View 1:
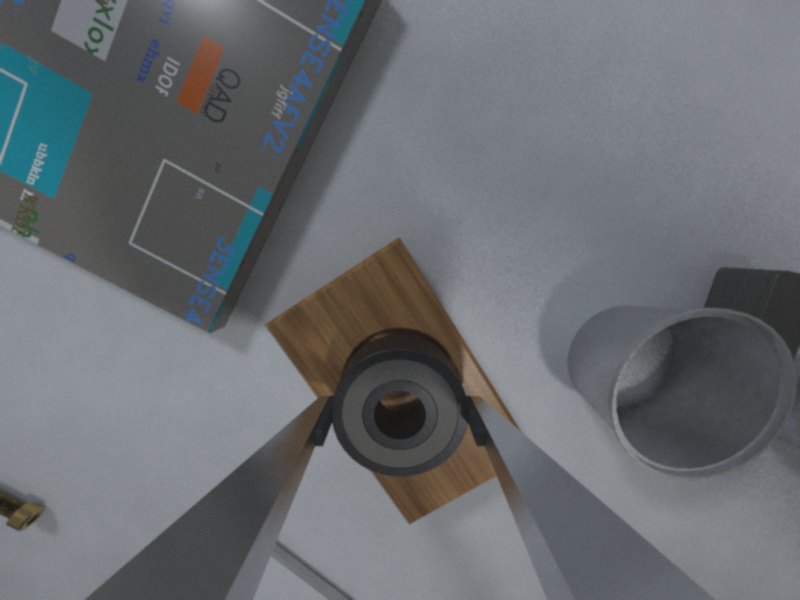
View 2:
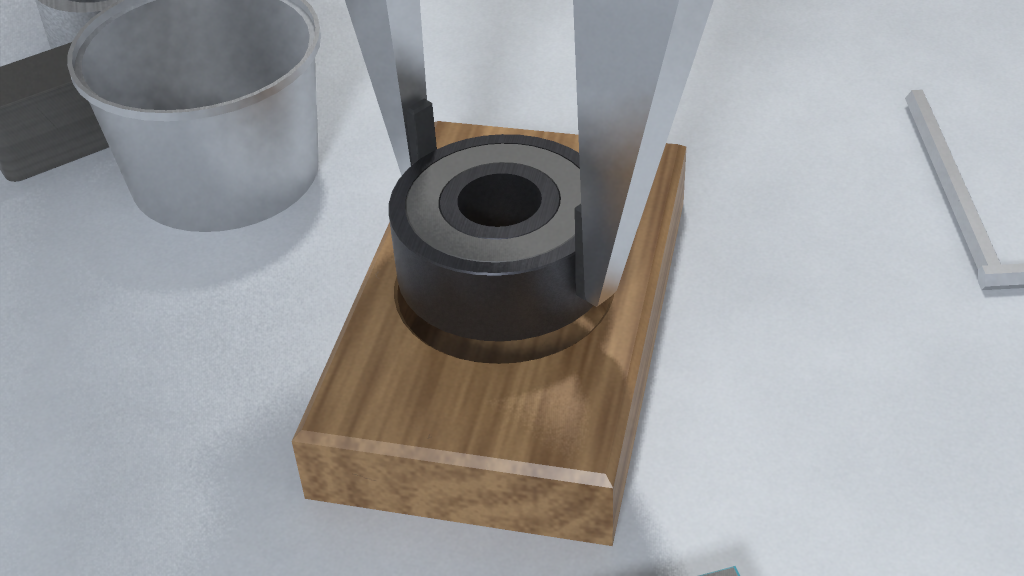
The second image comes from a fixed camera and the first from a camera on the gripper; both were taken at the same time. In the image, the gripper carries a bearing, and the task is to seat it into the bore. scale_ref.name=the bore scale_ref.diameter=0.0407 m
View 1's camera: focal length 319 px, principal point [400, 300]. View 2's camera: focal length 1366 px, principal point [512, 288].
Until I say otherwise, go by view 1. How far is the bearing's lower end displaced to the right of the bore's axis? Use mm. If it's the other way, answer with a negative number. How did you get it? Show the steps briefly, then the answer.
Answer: Leading end at [400, 391], bore at [400, 385]
Gap along the axis ≈ 4.6 mm
Pushed straight in, it lands at [400, 385]
Its miss has a component of 0.1 px to the left
Scale that way ≈ 2.83 px/mm
Offset = 0.1 / 2.83 = 0.0 mm
=> 0.0
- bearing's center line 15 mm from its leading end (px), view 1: [400, 413]
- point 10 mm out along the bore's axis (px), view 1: [400, 398]
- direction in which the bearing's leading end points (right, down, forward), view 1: [0.00, -0.16, 0.99]
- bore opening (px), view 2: [504, 284]
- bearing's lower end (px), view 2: [503, 266]
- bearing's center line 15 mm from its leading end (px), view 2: [499, 203]
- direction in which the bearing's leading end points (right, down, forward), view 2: [0.04, 0.74, 0.68]
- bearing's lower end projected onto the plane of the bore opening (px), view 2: [504, 284]
